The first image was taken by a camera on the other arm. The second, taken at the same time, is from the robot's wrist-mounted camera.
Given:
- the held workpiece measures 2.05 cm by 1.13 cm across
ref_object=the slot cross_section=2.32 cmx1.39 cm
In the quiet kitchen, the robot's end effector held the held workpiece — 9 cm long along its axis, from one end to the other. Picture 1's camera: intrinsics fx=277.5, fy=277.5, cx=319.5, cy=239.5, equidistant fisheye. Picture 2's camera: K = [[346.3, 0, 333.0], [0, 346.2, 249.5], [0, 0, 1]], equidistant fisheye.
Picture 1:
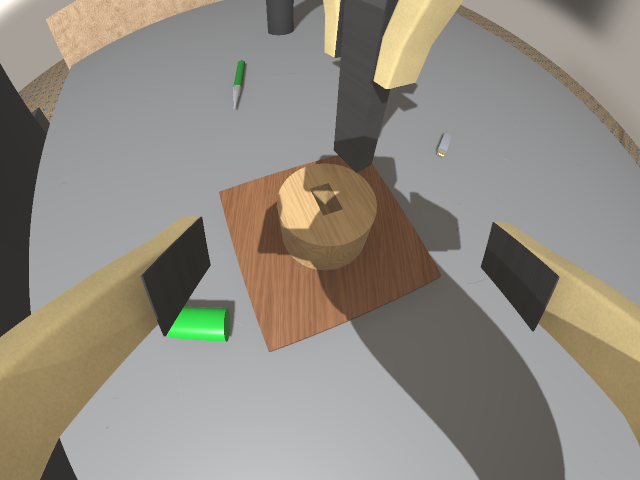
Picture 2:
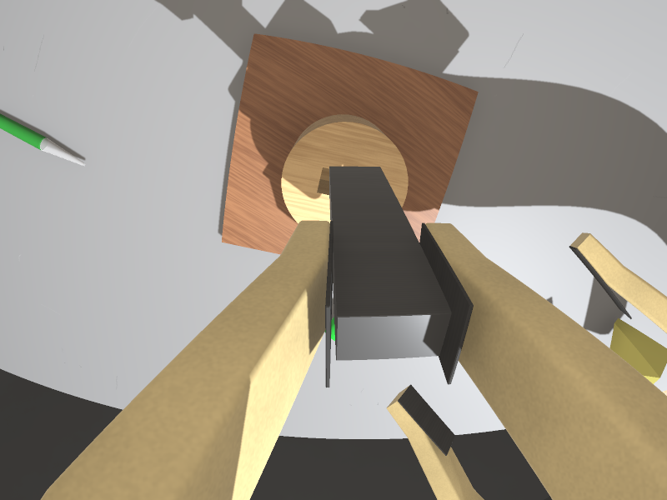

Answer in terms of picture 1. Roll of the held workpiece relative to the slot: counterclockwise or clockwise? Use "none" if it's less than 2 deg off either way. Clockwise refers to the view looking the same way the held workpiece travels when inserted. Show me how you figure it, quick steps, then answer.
Across its tip, its midline runs from (341, 146) to (364, 169)
Matched to the slot, that would run from (344, 145) to (360, 170)
So it's rolled about 13° counterclockwise
Answer: counterclockwise
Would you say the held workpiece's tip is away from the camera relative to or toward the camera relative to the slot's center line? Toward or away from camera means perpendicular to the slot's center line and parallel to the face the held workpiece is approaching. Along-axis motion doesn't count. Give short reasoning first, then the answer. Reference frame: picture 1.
Picture 1: tip at (352, 157), slot at (326, 198)
Picture 2: tip at (354, 179), slot at (341, 184)
Let g be the gap along the axis, d the offset away from picture 1's camera, and s the offset to the right in picture 1
s ≈ 12.2 mm
In picture 1 it looks 25.0 mm out along the axis: 0.58 g + 0.81 d - 0.05 s = 25.0
In picture 2 it looks -1.7 mm out along the axis: 0.29 g - 0.73 d - 0.61 s = -1.7
Solving: g = 35.5 mm, d = 6.2 mm
Answer: away
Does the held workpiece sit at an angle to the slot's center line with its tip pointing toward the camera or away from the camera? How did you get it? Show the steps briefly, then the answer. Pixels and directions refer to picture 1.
If it were straight, the held workpiece would be seen about 45° from end-on
It's seen about 42° from end-on
Its tail end leans 45 - 42 = 3° toward the camera, so its tip points away from the camera
Answer: away
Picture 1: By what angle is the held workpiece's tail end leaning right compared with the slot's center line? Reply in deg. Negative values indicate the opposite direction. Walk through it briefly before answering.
Tip at (352, 157)
50 mm back along its center line: (364, 84)
If it were straight, that would be at (366, 82)
The difference has a component of 1.9 px left
At about 2.29 px/mm, that's 1.9 / 2.29 = 0.8 mm
Its tail end leans asin(0.8 / 50) = 1° that way, so its tip points right
Answer: -1
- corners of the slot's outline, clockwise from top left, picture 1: (309, 188), (328, 182), (343, 209), (323, 215)
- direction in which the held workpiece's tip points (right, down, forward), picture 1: [-0.02, 0.42, 0.91]
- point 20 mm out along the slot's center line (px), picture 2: (342, 197)
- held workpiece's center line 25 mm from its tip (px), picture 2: (360, 202)
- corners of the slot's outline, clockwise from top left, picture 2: (322, 167), (366, 177), (359, 202), (316, 192)
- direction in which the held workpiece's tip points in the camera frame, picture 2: [-0.02, -0.50, 0.87]
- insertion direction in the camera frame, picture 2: [-0.01, -0.46, 0.89]
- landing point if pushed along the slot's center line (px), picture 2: (350, 160)
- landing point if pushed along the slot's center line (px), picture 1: (345, 193)
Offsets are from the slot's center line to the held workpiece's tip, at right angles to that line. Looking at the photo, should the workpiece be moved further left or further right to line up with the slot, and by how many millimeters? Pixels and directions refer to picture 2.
Further left, 4.2 mm
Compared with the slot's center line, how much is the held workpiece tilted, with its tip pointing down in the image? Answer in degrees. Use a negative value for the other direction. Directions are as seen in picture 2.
-2
